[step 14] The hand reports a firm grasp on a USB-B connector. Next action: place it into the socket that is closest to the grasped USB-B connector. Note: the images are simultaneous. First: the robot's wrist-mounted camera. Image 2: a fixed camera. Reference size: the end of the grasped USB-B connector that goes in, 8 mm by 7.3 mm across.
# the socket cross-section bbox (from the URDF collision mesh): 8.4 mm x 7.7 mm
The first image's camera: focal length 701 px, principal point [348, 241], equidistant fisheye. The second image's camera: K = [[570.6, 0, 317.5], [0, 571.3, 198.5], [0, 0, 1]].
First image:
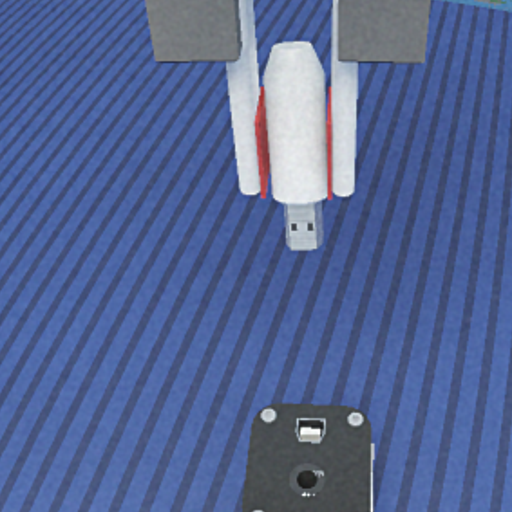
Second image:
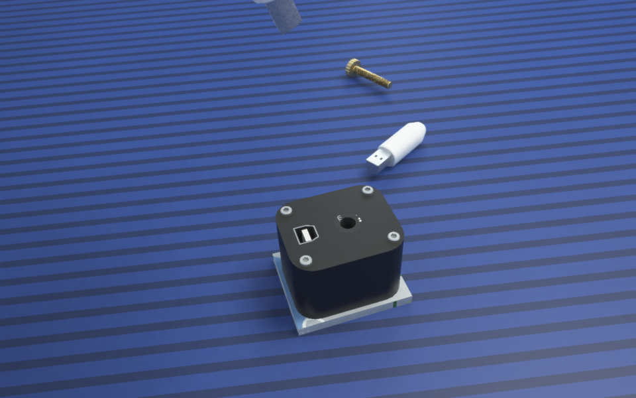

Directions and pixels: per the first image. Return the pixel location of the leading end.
[305, 242]
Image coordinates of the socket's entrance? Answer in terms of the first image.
[310, 430]
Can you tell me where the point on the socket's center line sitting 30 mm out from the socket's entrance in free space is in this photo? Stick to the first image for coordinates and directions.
[307, 383]
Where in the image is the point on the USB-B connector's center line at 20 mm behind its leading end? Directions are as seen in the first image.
[299, 158]
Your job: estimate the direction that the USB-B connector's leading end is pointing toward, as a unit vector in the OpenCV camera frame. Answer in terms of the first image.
[0.04, 0.89, 0.46]
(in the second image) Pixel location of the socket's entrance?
[306, 233]
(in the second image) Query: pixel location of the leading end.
[288, 22]
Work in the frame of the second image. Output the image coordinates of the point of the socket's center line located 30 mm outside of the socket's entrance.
[301, 178]
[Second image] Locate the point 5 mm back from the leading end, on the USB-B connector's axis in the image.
[282, 9]
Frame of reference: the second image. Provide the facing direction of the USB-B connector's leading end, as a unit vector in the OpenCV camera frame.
[0.34, 0.55, 0.76]
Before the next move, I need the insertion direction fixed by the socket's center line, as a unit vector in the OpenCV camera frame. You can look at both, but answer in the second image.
[0.04, 0.72, 0.69]
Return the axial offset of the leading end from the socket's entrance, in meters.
0.090
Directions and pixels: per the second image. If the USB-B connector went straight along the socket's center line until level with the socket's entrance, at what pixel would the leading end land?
[305, 231]
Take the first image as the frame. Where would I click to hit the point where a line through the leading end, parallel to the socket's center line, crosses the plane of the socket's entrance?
[313, 430]
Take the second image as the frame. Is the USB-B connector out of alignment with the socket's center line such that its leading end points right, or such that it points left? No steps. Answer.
right
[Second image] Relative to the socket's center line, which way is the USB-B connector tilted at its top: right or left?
left
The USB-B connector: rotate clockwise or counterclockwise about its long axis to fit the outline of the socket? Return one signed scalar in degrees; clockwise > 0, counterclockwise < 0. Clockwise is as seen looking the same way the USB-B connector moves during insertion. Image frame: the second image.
1
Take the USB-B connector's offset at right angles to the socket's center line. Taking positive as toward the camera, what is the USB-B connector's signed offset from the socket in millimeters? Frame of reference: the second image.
-1 mm
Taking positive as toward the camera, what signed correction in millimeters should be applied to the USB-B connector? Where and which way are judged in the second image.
+1 mm
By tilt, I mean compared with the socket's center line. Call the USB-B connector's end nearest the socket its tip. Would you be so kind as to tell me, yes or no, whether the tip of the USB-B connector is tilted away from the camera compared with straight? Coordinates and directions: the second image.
Yes
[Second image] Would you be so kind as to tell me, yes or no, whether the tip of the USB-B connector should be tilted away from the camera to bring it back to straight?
No
